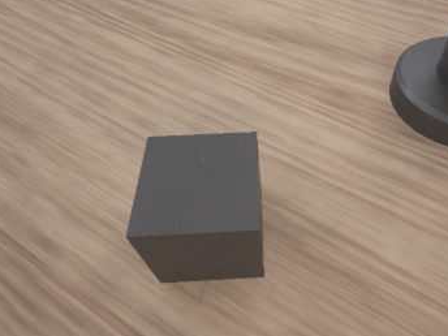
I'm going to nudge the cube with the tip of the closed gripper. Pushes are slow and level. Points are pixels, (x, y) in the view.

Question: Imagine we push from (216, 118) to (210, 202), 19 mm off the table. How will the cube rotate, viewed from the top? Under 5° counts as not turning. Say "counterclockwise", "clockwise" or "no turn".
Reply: no turn
